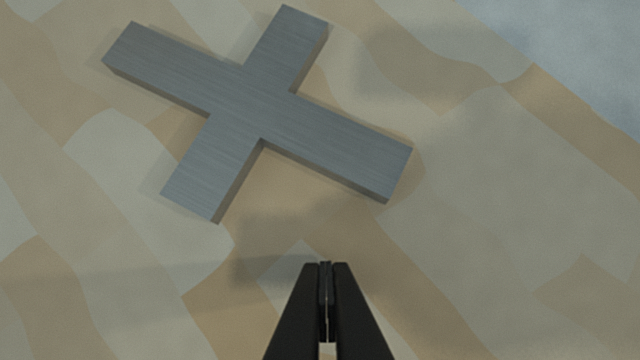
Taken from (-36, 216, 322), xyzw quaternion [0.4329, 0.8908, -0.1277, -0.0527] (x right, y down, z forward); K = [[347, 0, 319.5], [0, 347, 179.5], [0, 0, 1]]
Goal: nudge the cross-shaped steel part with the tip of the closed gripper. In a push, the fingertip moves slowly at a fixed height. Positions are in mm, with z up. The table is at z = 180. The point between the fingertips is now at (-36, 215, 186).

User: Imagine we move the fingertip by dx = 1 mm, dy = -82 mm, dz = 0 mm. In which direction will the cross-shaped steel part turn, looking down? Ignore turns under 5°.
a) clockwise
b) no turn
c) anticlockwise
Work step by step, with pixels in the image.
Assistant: The push goes from (326, 276) to (171, 153).
In the image, it goes mostly left.
The center of mass is at (252, 108).
The push's line passes below the center of mass.
Pushing left, below the center of mass, turns it clockwise.
Answer: a
